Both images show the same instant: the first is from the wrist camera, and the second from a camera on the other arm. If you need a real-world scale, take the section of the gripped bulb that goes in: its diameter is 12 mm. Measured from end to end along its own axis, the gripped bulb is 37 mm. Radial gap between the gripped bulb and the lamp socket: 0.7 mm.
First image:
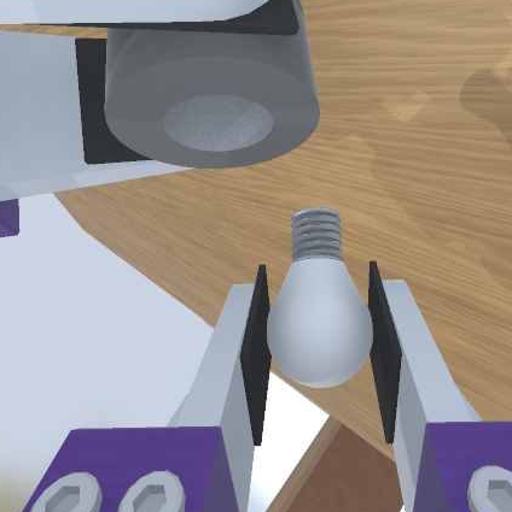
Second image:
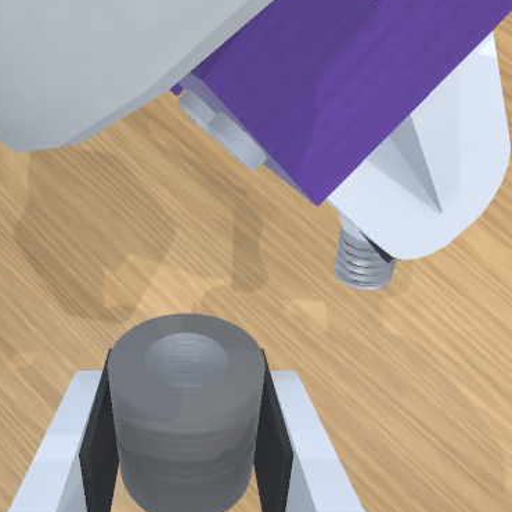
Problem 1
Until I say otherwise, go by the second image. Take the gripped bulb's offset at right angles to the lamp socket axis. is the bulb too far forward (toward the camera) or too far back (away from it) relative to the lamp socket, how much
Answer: too far back, 35.2 mm
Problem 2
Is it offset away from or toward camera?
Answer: Away
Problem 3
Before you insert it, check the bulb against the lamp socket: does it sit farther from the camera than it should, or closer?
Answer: Farther
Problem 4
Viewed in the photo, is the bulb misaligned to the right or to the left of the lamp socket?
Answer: Right
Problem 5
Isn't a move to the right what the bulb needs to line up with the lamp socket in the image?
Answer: No
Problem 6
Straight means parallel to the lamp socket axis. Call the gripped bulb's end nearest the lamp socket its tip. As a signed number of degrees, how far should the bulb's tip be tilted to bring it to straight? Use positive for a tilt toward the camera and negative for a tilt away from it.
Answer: +8.5°
